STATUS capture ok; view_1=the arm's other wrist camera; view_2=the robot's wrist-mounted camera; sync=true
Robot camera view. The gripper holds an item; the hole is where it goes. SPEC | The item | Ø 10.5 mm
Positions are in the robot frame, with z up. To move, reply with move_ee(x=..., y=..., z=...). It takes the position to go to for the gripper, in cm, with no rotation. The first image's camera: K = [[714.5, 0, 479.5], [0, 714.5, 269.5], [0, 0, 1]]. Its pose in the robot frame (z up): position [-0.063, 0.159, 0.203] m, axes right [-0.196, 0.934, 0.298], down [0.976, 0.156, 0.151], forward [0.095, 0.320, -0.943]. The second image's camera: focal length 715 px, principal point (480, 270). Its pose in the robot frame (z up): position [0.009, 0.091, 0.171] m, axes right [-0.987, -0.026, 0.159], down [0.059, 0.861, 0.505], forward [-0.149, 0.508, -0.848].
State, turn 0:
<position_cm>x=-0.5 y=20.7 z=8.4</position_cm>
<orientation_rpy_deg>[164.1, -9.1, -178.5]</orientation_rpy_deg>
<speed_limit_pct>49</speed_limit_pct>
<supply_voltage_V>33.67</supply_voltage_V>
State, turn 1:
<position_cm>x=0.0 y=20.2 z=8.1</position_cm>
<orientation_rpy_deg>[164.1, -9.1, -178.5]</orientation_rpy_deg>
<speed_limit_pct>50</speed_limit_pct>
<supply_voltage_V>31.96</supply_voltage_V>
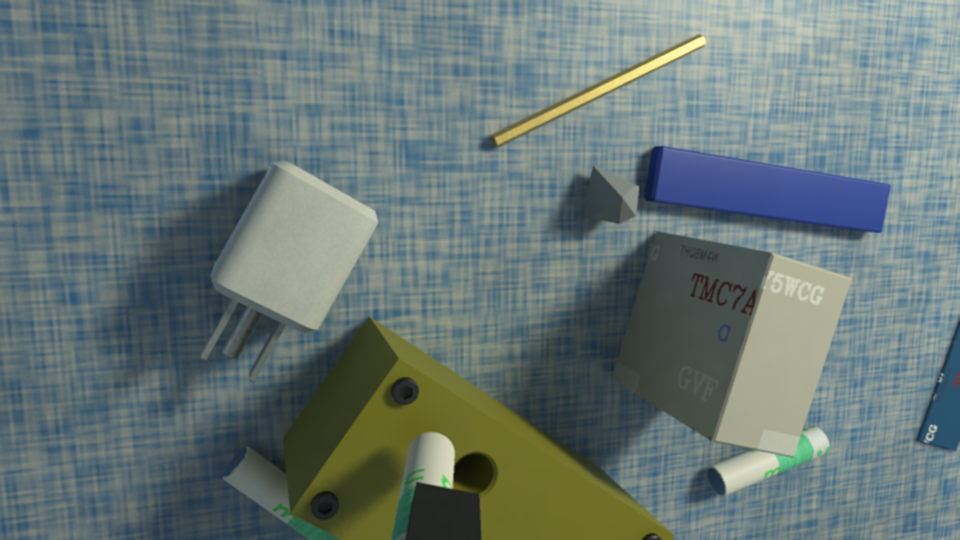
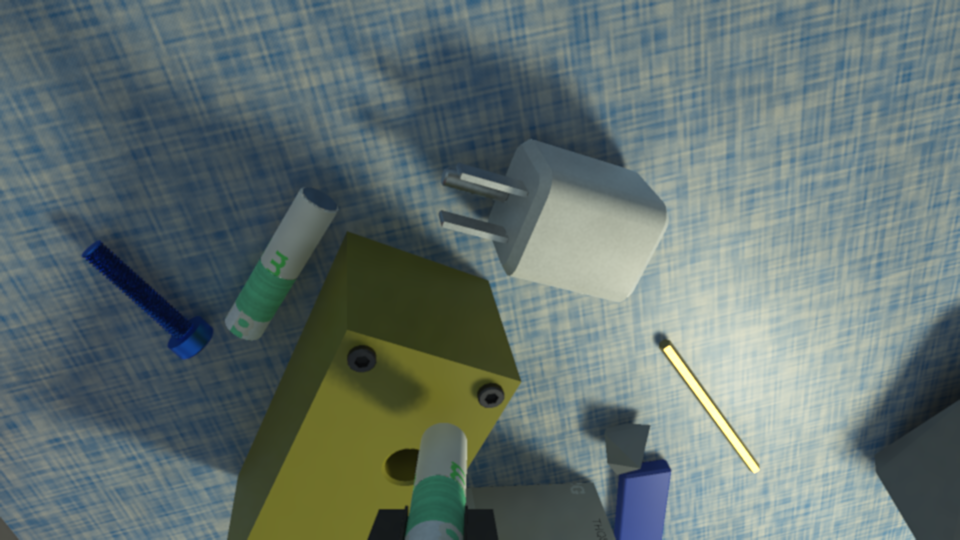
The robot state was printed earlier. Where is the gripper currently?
x=0.0 y=20.2 z=8.1
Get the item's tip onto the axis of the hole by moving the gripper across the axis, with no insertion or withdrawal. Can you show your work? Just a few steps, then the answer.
Now at x=0.0 y=20.2 z=8.1
Move by x=0.8 y=1.4 z=0.0
x: 0.0 + 0.8 = 0.8
y: 20.2 + 1.4 = 21.6
z: 8.1 + 0.0 = 8.1
Final answer: move_ee(x=0.8, y=21.6, z=8.1)
